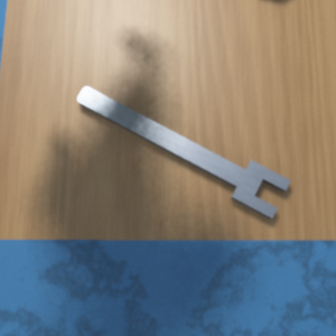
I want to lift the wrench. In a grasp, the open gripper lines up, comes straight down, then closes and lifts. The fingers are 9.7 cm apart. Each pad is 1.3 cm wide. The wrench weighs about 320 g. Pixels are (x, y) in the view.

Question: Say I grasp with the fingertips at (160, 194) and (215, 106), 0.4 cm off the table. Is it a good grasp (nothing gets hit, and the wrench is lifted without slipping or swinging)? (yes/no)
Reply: yes
